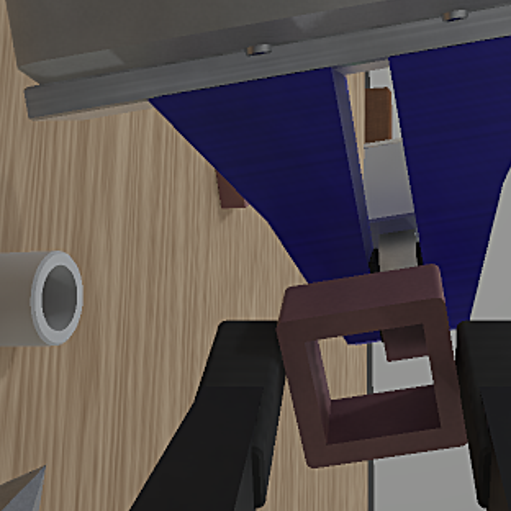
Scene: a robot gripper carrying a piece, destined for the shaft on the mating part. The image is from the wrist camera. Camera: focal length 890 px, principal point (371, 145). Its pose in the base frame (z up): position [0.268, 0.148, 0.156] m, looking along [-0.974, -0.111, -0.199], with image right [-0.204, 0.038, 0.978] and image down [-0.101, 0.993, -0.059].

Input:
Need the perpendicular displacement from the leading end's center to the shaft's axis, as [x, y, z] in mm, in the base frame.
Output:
[-1.9, 2.5, 4.8]
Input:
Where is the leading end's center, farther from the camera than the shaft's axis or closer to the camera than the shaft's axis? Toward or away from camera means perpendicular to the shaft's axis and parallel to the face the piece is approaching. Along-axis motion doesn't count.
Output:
closer
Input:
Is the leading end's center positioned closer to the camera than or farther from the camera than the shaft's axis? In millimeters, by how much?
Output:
closer, 2.6 mm
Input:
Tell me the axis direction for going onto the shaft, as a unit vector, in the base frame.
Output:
[-0.91, -0.37, -0.17]
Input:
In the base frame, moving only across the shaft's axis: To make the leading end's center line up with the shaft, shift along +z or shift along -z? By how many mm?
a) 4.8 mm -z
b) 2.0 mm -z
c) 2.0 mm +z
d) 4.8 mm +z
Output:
d
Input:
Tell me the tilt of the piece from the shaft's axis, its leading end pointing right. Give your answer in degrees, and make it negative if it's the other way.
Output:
-0.2
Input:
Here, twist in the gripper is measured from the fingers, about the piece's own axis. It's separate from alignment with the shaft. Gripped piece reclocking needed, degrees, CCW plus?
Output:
-10.0°
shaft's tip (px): (405, 338)
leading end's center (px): (374, 344)
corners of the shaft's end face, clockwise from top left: (379, 322), (424, 315), (431, 355), (387, 362)
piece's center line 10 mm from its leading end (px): (373, 377)
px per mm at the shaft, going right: 6.1
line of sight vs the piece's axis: 28.2°
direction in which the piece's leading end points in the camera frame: [0.00, -0.27, 0.96]
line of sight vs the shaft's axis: 27.9°
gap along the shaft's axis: 6.6 mm
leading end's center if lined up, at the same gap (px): (406, 358)
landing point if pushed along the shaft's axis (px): (374, 325)
